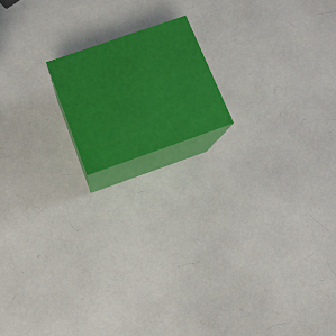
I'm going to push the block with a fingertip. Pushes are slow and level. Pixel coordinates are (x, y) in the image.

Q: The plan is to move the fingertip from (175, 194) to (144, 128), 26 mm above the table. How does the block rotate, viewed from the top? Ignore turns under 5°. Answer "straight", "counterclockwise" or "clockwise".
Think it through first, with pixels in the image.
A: In the image, it goes mostly up.
The center of mass is at (134, 111).
The push's line passes through the center of mass.
Pushing up, through the center of mass, slides it with almost no turn.
Answer: straight
